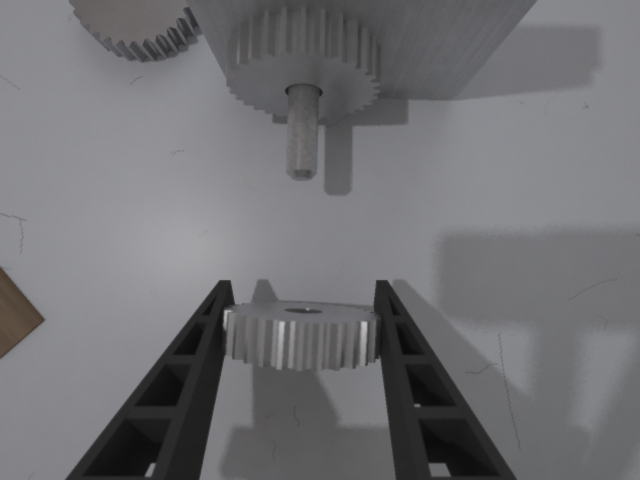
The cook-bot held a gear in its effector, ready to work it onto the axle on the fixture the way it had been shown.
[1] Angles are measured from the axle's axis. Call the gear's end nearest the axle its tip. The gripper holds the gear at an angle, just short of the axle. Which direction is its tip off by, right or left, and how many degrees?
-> Right, 2 degrees

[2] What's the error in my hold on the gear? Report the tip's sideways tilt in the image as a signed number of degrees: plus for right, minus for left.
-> 2°

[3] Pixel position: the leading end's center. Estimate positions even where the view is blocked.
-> (303, 310)

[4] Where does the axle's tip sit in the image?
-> (301, 179)

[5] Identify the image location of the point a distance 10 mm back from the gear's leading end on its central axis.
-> (301, 342)

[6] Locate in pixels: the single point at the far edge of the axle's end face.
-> (301, 181)

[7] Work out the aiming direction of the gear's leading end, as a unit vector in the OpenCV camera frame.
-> [0.06, -1.00, 0.06]

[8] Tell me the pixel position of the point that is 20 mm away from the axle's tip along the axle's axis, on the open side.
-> (299, 240)

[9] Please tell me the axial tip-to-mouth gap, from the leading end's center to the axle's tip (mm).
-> 42.4

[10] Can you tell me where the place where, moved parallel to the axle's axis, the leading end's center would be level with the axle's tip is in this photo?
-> (307, 180)

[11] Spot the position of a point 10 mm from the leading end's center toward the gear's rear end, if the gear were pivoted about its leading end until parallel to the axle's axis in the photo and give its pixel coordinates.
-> (302, 342)

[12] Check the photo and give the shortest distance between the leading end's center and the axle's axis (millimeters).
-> 2.2
